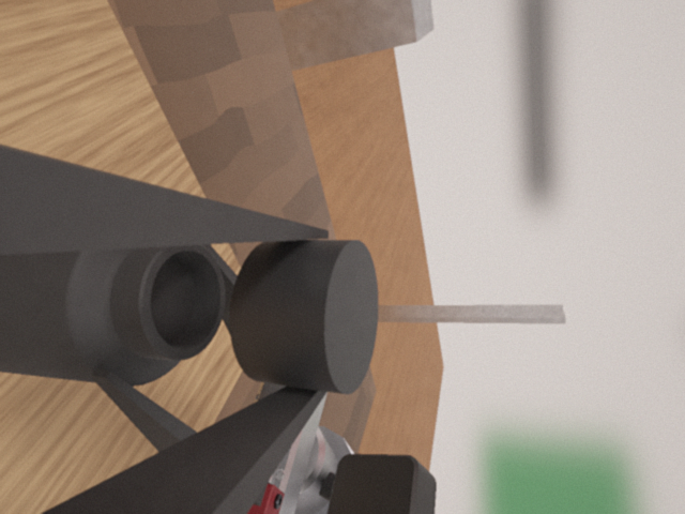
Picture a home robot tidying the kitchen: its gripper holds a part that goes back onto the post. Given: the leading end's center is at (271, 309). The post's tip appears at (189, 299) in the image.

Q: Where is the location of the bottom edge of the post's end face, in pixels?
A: (186, 357)
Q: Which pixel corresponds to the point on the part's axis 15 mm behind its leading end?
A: (320, 313)
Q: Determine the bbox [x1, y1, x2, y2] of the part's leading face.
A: [228, 240, 303, 381]
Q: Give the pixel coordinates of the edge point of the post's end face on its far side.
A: (225, 300)
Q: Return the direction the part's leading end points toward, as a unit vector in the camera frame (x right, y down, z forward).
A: [-0.93, -0.01, 0.38]
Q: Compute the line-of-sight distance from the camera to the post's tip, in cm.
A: 13.5 cm
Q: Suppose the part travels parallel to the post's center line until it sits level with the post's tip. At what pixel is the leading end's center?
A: (198, 308)
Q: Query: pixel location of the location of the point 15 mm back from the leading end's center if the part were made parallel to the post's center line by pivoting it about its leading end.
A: (320, 310)
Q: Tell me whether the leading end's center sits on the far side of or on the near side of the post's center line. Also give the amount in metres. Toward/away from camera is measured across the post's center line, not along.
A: 0.0041 m to the far side
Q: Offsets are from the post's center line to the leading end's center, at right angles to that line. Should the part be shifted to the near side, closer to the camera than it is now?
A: Yes
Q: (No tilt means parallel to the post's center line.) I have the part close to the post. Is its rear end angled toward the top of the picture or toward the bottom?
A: Bottom
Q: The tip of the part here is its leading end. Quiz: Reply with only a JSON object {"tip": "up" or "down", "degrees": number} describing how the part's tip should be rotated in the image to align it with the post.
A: {"tip": "down", "degrees": 2}
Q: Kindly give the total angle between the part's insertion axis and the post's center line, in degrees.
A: 2
